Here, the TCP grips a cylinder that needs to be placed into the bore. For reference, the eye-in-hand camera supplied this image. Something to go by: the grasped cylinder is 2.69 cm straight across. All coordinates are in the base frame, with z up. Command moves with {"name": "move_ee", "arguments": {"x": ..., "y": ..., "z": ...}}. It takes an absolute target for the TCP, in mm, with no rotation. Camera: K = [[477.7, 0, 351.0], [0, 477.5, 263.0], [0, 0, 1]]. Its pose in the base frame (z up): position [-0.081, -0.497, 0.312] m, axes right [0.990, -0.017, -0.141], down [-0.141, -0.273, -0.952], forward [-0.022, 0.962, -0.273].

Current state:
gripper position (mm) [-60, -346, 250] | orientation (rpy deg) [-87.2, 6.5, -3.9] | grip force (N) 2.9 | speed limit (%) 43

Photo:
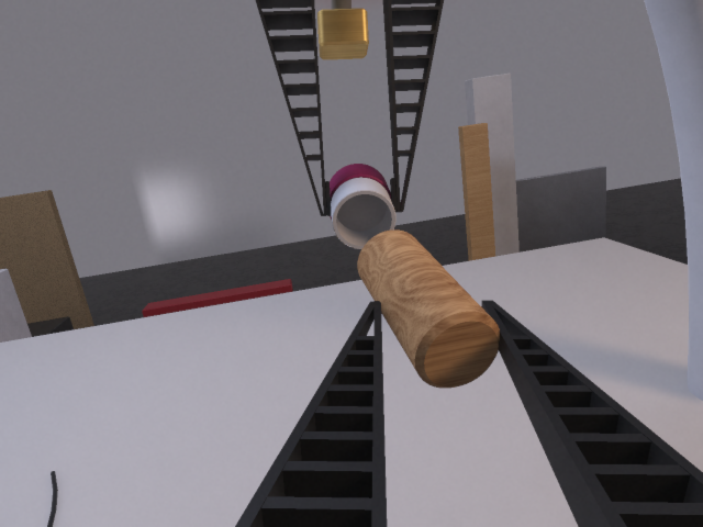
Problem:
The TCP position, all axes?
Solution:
[-60, -346, 250]
